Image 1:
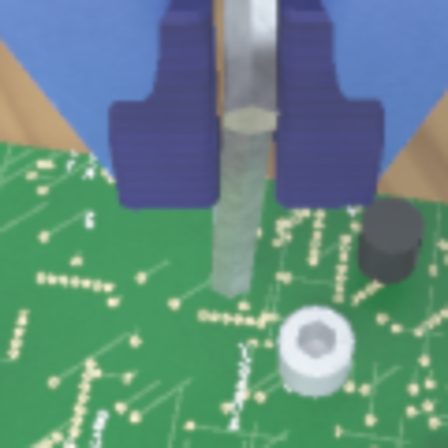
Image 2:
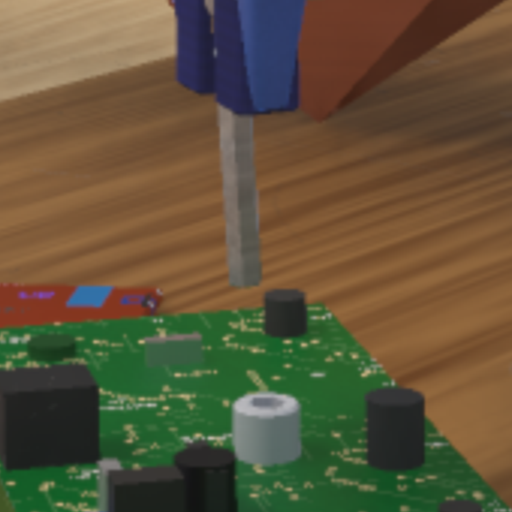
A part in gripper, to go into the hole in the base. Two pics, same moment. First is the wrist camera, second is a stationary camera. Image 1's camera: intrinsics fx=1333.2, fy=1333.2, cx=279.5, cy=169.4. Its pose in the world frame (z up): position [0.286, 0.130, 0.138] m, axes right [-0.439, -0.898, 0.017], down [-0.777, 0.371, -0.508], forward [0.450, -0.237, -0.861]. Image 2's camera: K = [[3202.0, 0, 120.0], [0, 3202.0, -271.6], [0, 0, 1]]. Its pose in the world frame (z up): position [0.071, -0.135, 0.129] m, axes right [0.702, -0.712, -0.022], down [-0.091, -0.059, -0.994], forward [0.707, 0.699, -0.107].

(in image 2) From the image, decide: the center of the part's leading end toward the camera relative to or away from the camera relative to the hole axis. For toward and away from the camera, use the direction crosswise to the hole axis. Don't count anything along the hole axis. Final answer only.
away

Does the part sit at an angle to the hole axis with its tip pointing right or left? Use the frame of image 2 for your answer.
right

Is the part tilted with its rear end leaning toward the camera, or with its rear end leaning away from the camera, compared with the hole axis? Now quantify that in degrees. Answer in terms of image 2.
toward, 4.5 degrees

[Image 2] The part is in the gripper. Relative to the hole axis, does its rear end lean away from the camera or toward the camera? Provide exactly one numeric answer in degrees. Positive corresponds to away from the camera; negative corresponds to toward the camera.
-4.5

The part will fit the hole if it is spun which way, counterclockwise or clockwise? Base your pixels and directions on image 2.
clockwise
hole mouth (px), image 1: (316,339)
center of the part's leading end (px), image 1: (230,278)
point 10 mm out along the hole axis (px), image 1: (320,296)
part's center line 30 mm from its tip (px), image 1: (247,123)
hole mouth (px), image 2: (266,402)
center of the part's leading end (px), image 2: (245,282)
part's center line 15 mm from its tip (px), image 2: (237,158)
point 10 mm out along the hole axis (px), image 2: (265,316)
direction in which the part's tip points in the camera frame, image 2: [0.07, 0.98, 0.18]
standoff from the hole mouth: 11.5 mm
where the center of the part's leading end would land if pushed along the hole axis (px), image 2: (247,380)
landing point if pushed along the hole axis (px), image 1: (231,329)

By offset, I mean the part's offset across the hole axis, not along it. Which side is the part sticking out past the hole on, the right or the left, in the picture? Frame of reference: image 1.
left
